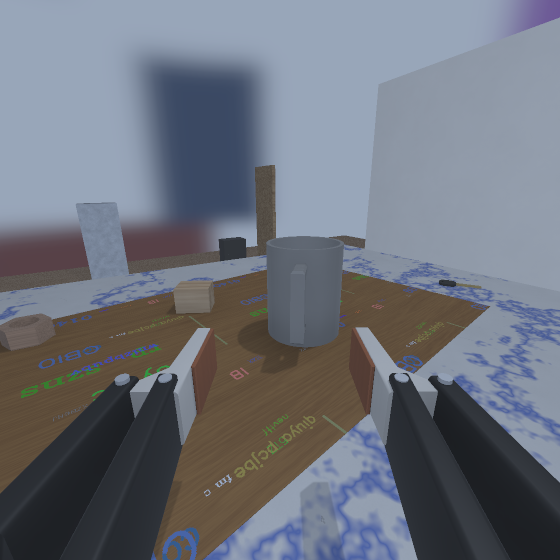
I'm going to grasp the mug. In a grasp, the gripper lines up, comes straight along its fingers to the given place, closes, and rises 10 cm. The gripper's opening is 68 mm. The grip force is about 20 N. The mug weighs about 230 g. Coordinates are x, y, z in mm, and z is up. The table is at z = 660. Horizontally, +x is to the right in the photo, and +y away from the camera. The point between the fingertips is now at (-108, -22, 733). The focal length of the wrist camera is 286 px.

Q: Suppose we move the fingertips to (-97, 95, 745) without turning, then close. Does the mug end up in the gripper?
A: Yes.

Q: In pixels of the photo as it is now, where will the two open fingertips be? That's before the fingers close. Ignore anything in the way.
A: (255, 266) and (332, 265)

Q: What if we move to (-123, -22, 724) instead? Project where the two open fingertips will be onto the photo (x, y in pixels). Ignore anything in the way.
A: (188, 364) and (320, 364)

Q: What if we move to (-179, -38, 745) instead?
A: (46, 344) and (199, 343)

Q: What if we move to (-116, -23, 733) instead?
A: (199, 349) and (335, 349)
